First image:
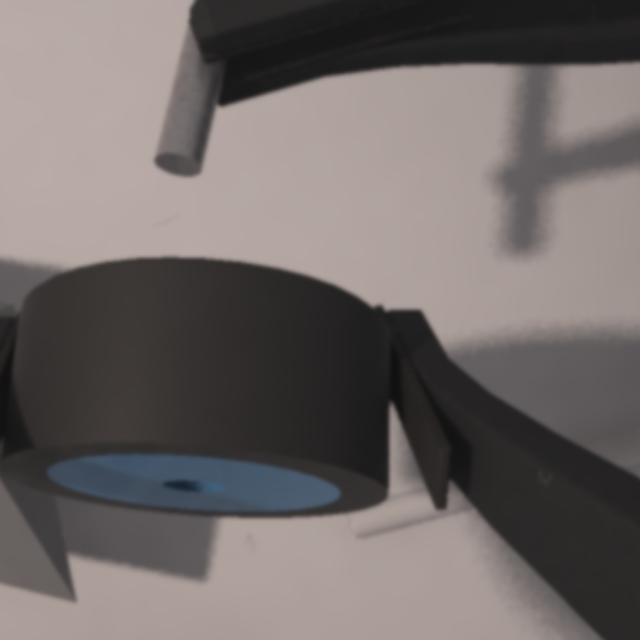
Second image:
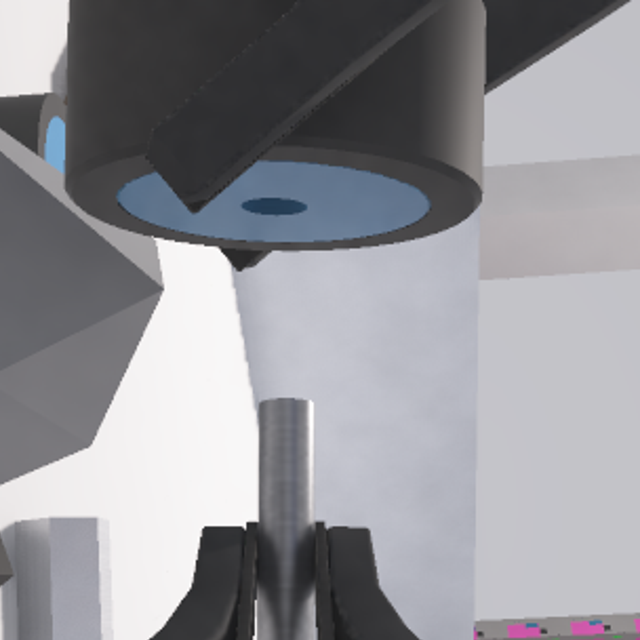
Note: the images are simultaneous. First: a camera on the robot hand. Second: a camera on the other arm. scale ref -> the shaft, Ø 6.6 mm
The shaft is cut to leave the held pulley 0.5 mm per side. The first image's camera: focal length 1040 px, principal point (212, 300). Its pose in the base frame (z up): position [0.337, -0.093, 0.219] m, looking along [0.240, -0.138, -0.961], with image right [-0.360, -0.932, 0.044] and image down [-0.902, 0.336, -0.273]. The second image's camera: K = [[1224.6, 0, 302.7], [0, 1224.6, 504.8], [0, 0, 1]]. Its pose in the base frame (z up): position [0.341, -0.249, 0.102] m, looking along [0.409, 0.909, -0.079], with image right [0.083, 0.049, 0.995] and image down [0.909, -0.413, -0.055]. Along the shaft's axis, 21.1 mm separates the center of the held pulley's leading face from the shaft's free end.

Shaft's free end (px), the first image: (177, 165)
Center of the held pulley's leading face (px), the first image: (205, 325)
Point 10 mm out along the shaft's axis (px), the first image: (161, 232)
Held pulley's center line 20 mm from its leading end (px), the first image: (194, 480)
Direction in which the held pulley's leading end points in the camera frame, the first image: [0.07, -0.94, 0.35]
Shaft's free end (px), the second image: (286, 404)
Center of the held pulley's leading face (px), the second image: (274, 206)
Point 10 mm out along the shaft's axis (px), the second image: (287, 322)
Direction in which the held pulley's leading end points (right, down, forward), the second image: [-0.02, 1.00, -0.01]
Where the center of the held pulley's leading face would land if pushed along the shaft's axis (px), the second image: (272, 387)
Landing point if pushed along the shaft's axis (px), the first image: (237, 180)

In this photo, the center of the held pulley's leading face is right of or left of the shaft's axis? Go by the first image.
Right

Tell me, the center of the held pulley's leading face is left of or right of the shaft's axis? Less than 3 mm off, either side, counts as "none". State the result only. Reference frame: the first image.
Right

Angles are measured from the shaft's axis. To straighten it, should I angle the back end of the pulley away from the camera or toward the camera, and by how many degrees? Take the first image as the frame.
Away from the camera, 2 degrees

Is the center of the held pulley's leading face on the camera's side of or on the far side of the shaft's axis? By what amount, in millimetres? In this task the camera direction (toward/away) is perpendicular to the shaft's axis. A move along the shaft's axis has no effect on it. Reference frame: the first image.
0 mm

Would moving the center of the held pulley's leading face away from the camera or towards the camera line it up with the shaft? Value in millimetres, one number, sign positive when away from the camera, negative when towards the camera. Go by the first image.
0

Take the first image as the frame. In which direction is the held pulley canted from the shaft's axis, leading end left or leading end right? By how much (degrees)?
Left, 7°

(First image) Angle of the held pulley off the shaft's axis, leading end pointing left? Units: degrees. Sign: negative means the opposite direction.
+7

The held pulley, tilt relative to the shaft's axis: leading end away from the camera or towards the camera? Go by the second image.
Away

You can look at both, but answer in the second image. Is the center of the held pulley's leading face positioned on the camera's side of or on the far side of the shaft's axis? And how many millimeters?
Camera's side, 8 mm

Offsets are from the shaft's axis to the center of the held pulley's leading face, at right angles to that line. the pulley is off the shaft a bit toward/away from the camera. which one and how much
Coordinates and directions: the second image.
toward, 8 mm
